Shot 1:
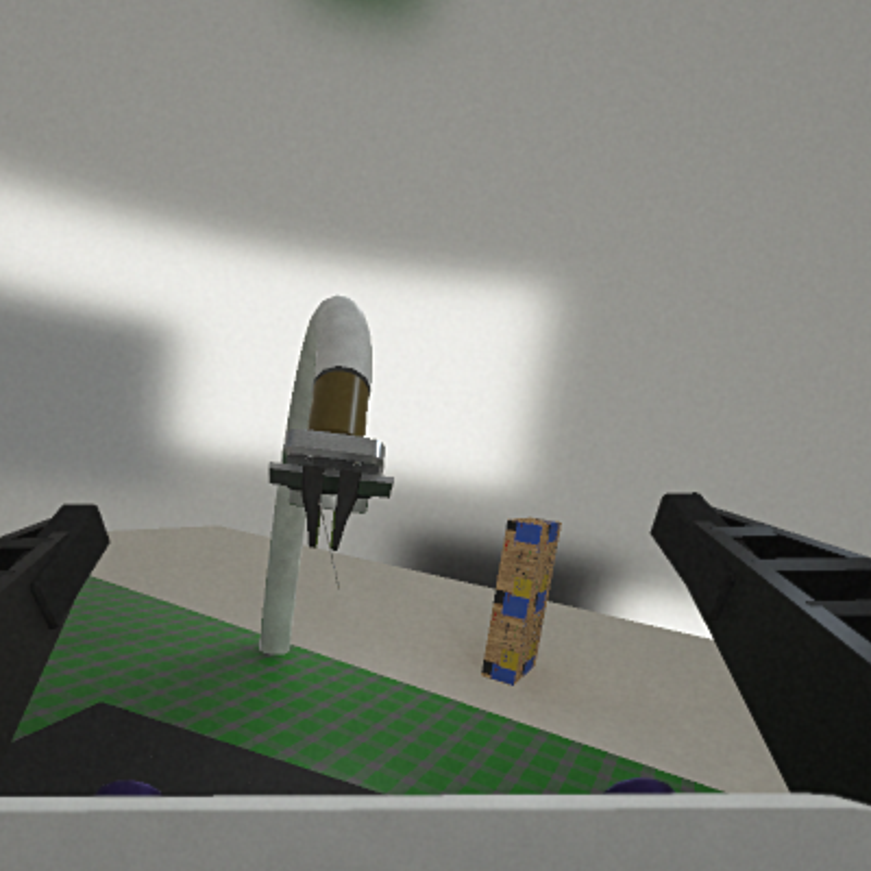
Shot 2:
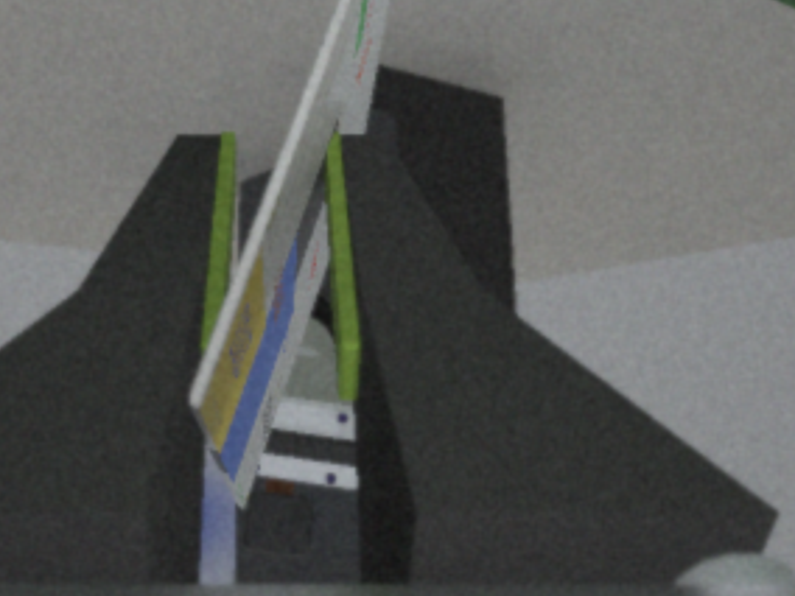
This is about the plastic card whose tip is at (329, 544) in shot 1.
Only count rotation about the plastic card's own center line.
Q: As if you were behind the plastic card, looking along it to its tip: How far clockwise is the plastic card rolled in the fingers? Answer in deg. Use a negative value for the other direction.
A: 19
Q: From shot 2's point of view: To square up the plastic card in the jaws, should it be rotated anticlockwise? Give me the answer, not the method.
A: Yes
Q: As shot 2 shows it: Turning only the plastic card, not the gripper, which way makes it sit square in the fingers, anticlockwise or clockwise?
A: Anticlockwise
